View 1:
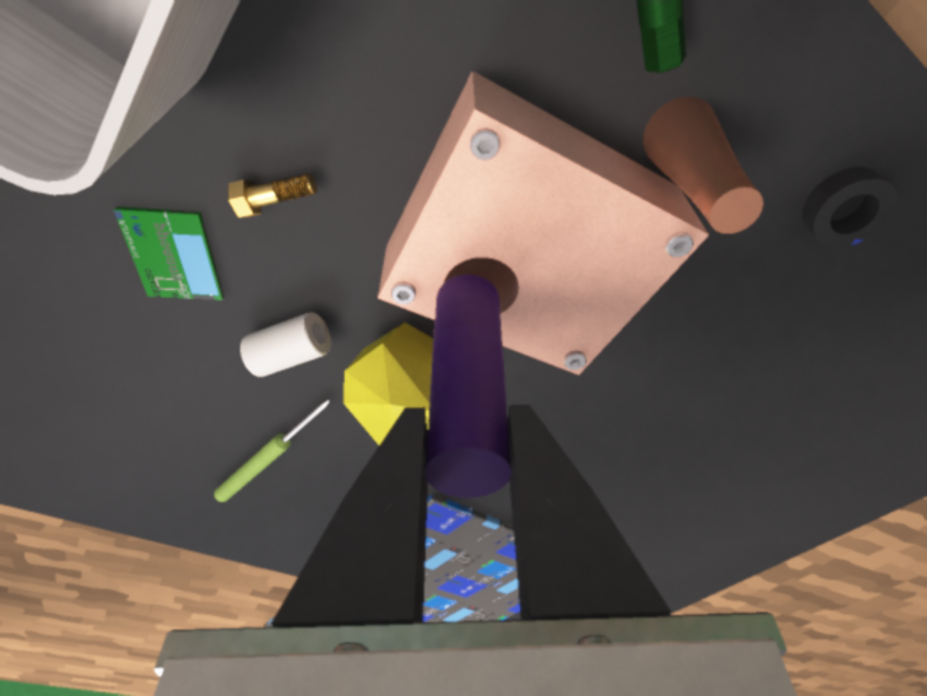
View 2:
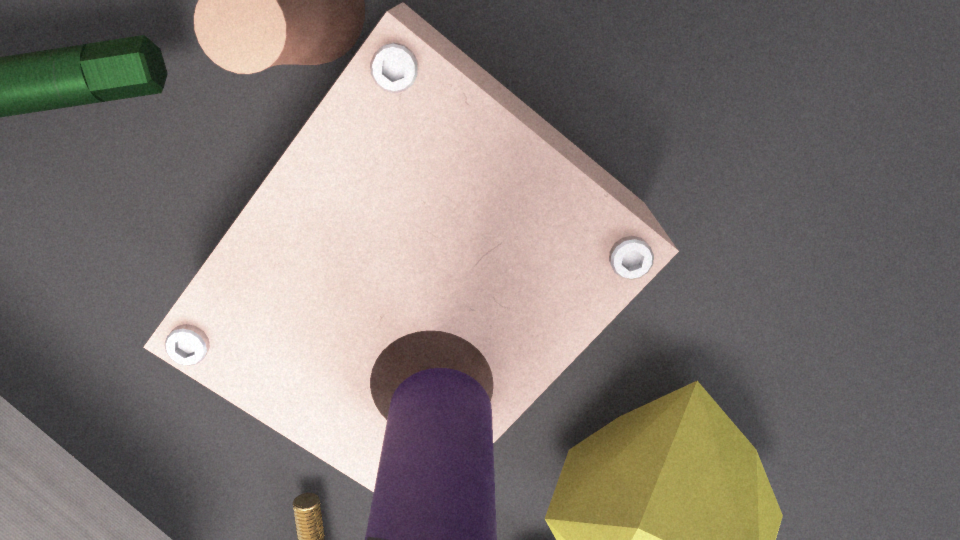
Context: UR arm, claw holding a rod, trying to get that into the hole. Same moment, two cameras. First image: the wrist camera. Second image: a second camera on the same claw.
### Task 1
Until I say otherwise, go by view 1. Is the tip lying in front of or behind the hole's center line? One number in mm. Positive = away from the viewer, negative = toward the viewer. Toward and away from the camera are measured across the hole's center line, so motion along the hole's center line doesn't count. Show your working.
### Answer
View 1: tip at [467, 300], hole at [480, 289]
View 2: tip at [440, 412], hole at [431, 385]
Let g be the gap along the axis, d the offset away from view 1's camera, and s the offset to the right in view 1
s ≈ -3.8 mm
In view 1 it looks 2.9 mm out along the axis: 0.6 g + 0.8 d + 0.02 s = 2.9
In view 2 it looks 2.0 mm across the axis (right is positive): 1.0 d + 0.06 s = 2.0
Solving: g = 2.0 mm, d = 2.2 mm
So: +2.2
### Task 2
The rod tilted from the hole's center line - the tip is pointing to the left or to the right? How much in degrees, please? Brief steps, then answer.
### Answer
Tip at [467, 300]
50 mm back along its center line: [468, 446]
If it were straight, that would be at [470, 446]
The difference has a component of 2.9 px to the left
At about 4.71 px/mm, that's 2.9 / 4.71 = 0.6 mm
Its tail end leans asin(0.6 / 50) = 1° that way, so its tip points to the right
So: 1 deg right
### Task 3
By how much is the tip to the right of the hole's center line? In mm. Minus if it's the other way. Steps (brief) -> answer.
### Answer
Tip at [467, 300], hole at [480, 289]
Gap along the axis ≈ 2.0 mm
Pushed straight in, it lands at [467, 296]
Its miss has a component of 13.4 px to the left
Scale that way ≈ 3.58 px/mm
Offset = 13.4 / 3.58 = 3.7 mm
So: -3.7
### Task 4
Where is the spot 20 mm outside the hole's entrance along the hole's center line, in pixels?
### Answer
[483, 337]
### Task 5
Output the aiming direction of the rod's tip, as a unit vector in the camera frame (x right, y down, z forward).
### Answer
[-0.01, -0.69, 0.73]
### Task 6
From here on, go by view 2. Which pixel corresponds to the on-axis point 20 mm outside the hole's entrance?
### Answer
[425, 455]
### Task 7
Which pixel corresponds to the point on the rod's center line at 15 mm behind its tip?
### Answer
[436, 467]
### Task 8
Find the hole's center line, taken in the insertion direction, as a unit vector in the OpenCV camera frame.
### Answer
[-0.01, -0.37, 0.93]
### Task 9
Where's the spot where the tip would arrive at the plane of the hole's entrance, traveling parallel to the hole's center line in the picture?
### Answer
[441, 406]
